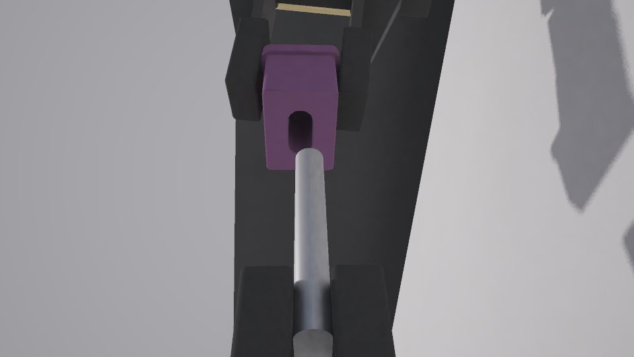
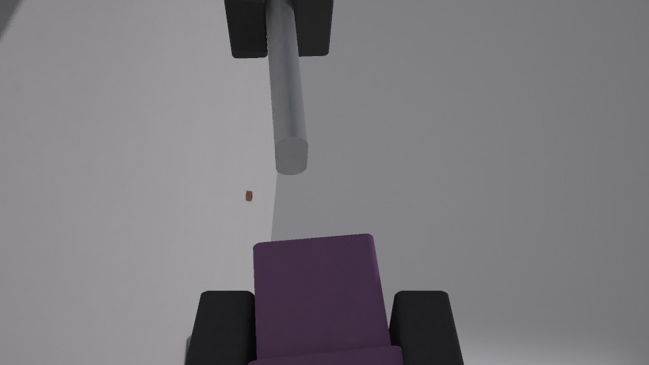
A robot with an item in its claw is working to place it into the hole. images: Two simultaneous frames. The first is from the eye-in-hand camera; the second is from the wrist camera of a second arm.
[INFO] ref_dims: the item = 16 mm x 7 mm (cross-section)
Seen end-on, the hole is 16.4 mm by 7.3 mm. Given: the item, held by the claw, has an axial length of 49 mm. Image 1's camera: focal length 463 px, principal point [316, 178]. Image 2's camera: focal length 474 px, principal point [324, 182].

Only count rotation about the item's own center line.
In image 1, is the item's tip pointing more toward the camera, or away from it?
Away
